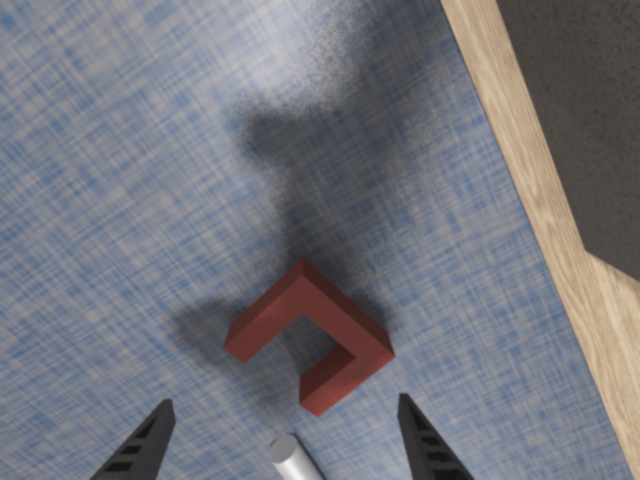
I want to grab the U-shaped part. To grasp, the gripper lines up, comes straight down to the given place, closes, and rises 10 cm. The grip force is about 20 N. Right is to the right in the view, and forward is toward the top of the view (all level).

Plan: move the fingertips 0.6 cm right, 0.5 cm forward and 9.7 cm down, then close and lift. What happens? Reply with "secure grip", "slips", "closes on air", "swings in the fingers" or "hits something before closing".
closes on air
